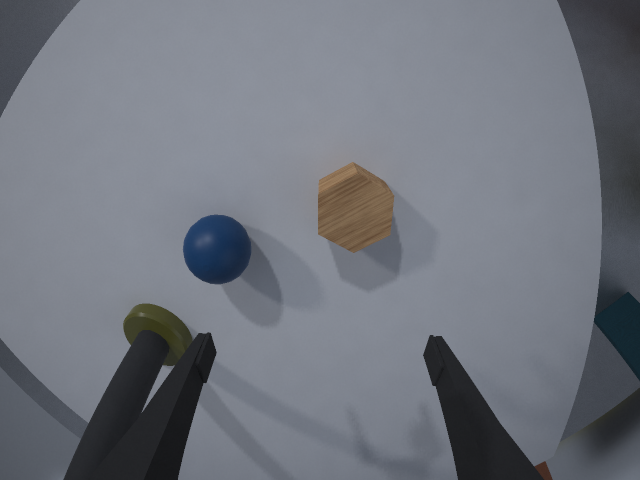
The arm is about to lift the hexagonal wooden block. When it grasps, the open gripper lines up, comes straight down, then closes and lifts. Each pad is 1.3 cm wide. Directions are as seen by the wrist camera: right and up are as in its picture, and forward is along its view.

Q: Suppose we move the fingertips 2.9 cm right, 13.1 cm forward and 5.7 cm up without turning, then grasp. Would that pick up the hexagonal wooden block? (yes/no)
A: yes

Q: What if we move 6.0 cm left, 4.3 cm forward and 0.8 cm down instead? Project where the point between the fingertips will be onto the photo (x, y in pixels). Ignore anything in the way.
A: (216, 331)

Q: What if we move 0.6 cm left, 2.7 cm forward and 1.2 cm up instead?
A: (307, 305)

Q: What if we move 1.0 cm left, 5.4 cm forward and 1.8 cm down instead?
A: (302, 345)

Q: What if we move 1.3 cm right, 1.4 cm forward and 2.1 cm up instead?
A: (348, 292)
